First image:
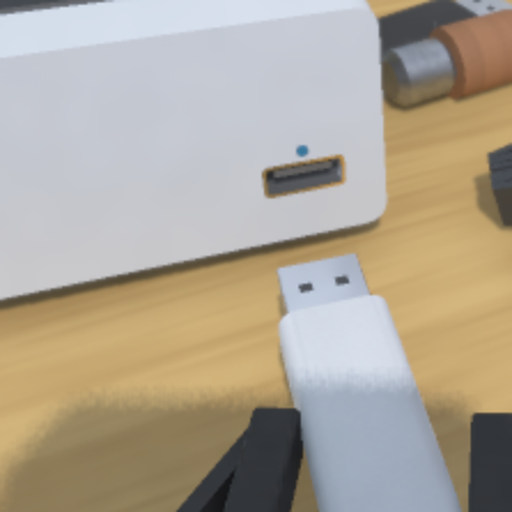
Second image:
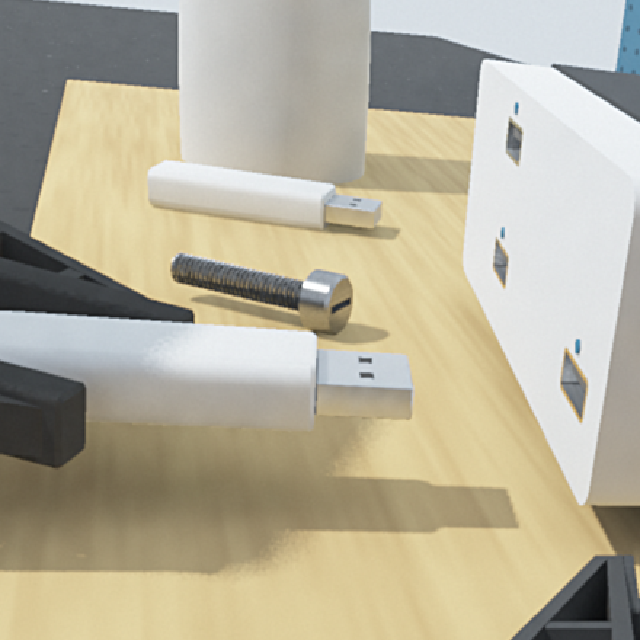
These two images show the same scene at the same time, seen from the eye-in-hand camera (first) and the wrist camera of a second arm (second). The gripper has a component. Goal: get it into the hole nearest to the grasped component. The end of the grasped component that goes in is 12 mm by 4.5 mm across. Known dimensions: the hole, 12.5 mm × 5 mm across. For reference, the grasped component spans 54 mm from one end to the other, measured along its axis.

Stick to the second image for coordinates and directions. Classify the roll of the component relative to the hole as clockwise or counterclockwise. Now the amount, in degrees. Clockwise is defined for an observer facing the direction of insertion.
0°
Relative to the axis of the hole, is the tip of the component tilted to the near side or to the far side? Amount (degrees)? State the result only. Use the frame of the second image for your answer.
near side, 2°
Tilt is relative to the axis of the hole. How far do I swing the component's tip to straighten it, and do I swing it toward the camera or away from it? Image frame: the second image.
2°, away from the camera
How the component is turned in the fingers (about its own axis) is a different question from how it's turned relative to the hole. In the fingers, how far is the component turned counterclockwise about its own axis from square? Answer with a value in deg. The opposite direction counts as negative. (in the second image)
1
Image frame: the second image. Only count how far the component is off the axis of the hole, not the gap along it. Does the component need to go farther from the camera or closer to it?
Closer to the camera, by 3.4 mm.
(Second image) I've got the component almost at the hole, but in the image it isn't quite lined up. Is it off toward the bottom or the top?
bottom
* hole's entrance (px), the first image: [304, 176]
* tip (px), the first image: [317, 271]
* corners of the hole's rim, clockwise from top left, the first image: [265, 171], [340, 157], [342, 181], [268, 195]
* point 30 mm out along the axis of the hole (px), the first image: [348, 292]
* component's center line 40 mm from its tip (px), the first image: [379, 478]
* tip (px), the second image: [409, 386]
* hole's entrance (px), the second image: [573, 384]
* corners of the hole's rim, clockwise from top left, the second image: [565, 350], [587, 384], [581, 420], [560, 384]
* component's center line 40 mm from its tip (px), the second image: [76, 367]
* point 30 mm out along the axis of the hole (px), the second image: [342, 373]
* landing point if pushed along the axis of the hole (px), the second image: [566, 393]
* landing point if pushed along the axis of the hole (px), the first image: [290, 191]
